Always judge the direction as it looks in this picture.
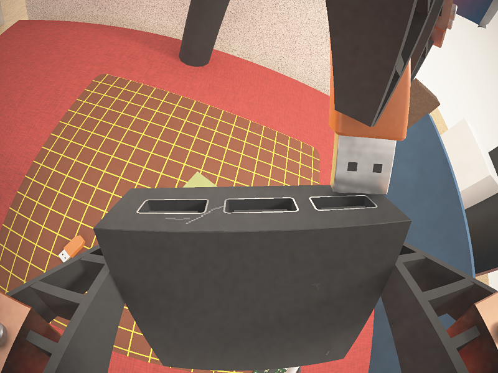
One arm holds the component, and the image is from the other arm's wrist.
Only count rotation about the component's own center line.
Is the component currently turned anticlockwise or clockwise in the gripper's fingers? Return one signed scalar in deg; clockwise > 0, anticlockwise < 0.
-29.4
